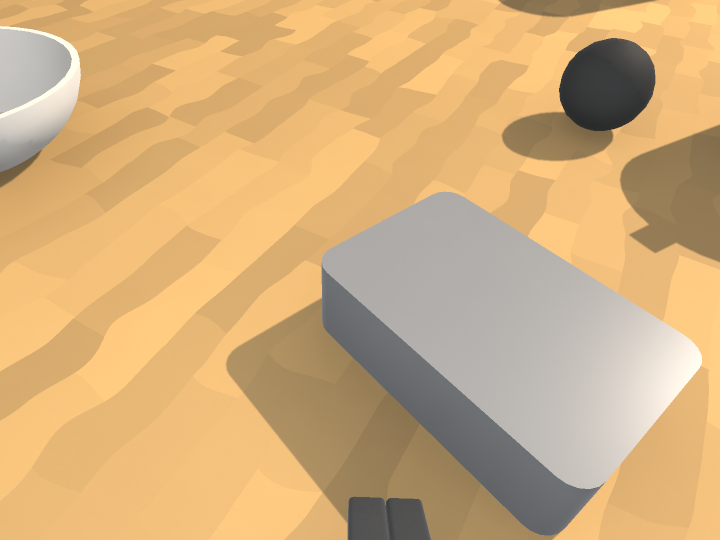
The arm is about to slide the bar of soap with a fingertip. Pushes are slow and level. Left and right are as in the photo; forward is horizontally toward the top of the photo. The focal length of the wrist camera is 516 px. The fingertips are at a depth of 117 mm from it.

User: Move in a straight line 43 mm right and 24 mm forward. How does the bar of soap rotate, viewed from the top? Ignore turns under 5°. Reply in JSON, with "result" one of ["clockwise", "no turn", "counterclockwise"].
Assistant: {"result": "counterclockwise"}
